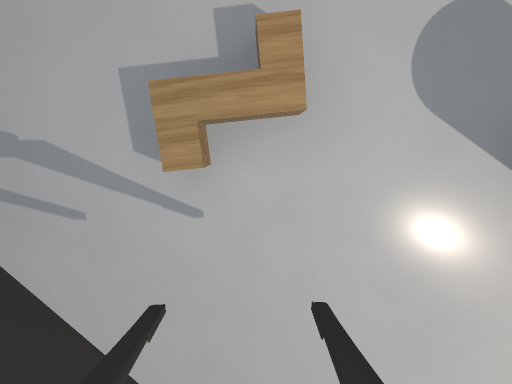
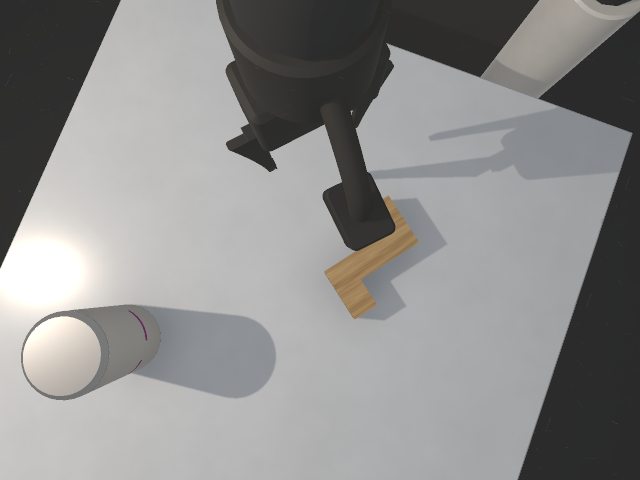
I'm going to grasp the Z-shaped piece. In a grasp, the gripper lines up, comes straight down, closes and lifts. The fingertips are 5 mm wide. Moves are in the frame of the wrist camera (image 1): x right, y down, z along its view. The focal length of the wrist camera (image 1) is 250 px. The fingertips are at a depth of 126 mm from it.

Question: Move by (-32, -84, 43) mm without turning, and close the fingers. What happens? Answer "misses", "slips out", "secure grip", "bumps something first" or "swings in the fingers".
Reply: secure grip

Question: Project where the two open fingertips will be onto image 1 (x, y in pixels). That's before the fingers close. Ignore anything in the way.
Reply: (141, 153) and (249, 151)

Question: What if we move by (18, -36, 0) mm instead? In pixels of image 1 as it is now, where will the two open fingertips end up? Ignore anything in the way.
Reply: (202, 235) and (347, 233)

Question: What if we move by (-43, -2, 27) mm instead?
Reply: (110, 284) and (230, 282)

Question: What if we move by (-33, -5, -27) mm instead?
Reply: (55, 326) and (241, 323)

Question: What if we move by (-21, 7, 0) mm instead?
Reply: (123, 321) and (268, 319)

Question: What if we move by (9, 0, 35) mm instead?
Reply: (199, 282) and (313, 280)

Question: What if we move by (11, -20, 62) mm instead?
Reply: (209, 243) and (307, 241)

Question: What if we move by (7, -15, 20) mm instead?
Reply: (190, 265) and (316, 263)

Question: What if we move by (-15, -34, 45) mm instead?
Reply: (167, 228) and (274, 226)
